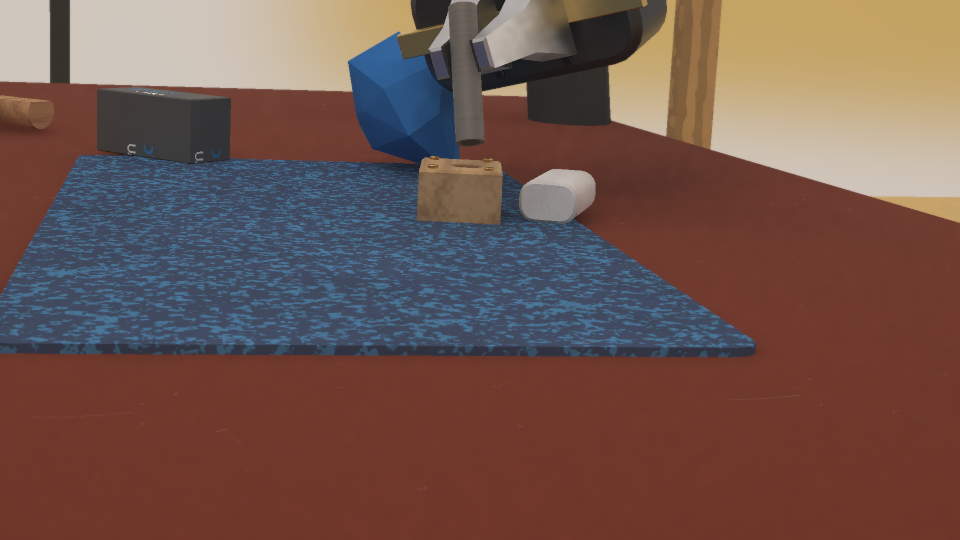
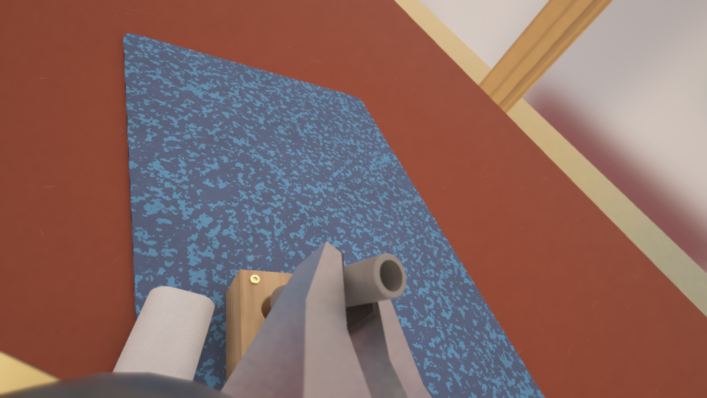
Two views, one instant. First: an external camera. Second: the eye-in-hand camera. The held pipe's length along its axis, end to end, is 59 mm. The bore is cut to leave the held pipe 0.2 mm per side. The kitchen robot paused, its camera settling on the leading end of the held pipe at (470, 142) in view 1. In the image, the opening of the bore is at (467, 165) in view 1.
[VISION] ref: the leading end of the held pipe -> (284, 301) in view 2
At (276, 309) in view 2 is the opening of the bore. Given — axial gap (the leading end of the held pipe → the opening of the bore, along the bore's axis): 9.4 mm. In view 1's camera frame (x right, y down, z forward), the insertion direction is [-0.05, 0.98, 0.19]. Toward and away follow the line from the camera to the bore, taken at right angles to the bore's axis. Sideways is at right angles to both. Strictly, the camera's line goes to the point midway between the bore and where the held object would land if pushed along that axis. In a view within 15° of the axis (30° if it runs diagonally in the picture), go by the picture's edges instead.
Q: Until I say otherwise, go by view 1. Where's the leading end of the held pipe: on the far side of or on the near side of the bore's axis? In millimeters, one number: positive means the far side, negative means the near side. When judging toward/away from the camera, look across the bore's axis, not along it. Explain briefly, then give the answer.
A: View 1: tip at (470, 142), bore at (467, 165)
View 2: tip at (284, 301), bore at (276, 309)
Let g be the gap along the axis, d the offset away from view 1's camera, and s the offset to the right in view 1
s ≈ 0.7 mm
In view 1 it looks 9.5 mm out along the axis: 0.99 g + 0.12 d = 9.5
In view 2 it looks 4.0 mm out along the axis: 0.56 g - 0.63 d - 0.53 s = 4.0
Solving: g = 9.4 mm, d = 1.4 mm
=> +1.4
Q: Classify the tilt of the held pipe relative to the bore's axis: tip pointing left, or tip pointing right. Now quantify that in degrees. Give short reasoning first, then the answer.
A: Tip at (470, 142)
50 mm back along its center line: (463, 25)
If it were straight, that would be at (476, 18)
The difference has a component of 12.6 px left
At about 2.45 px/mm, that's 12.6 / 2.45 = 5.1 mm
Its back end leans asin(5.1 / 50) = 6° that way, so its tip points right
=> 6 degrees right
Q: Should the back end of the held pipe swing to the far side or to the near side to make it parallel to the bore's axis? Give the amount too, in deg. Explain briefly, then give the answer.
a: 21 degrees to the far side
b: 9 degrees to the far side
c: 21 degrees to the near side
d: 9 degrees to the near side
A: If it were straight, the held pipe would be seen about 84° from end-on
It's seen about 105° from end-on
Its back end leans 105 - 84 = 21° to the far side, so its tip points to the near side
=> c
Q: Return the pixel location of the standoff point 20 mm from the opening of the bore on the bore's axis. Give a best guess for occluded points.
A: (469, 116)
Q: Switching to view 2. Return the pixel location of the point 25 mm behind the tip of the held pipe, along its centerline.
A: (320, 292)
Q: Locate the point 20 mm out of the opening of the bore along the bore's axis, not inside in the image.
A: (296, 284)
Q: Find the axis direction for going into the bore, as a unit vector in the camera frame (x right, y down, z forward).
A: [-0.49, 0.65, 0.59]
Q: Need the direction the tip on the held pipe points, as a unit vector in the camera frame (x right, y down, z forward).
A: [-0.62, 0.32, 0.72]
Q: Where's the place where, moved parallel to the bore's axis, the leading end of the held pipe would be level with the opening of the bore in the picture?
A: (275, 312)
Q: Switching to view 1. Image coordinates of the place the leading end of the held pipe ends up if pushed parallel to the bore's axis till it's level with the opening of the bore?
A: (469, 165)
